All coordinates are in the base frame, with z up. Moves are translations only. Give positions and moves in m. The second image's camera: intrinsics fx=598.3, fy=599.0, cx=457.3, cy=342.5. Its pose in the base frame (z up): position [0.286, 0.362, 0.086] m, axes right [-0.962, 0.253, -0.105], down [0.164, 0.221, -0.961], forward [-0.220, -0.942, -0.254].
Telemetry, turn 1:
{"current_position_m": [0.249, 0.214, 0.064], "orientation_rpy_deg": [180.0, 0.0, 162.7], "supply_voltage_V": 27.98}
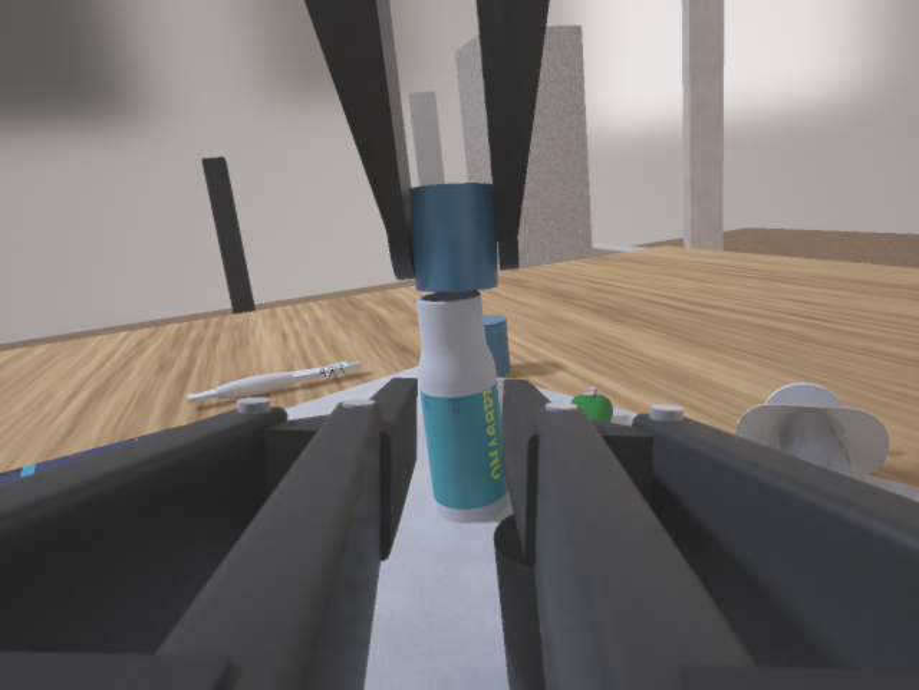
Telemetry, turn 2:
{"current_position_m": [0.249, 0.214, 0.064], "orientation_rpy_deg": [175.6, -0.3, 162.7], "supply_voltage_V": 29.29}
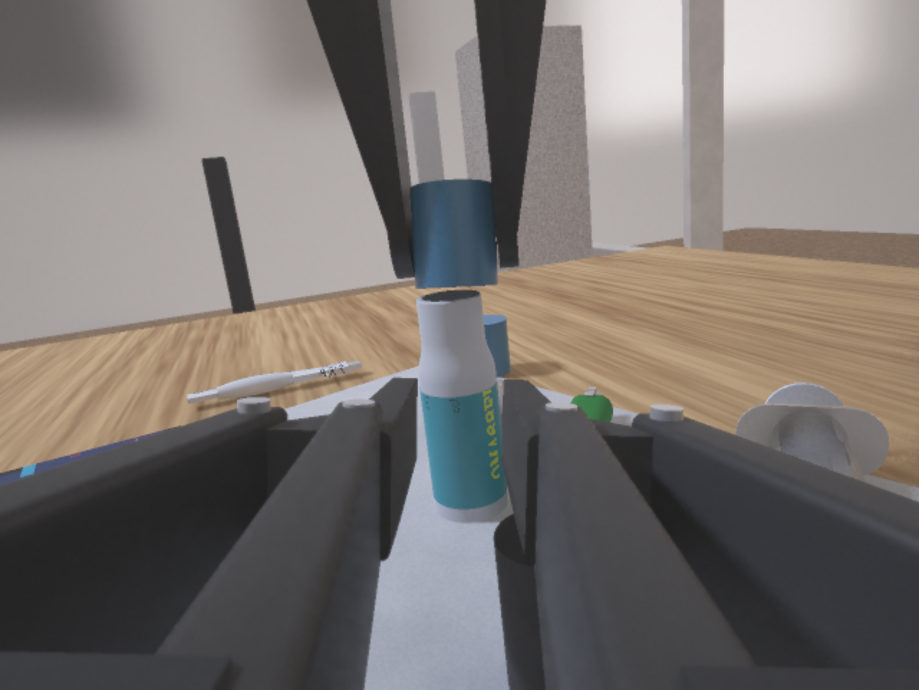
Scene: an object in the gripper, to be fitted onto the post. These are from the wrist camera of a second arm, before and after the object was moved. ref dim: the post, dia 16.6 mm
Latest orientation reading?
[175.6, -0.3, 162.7]
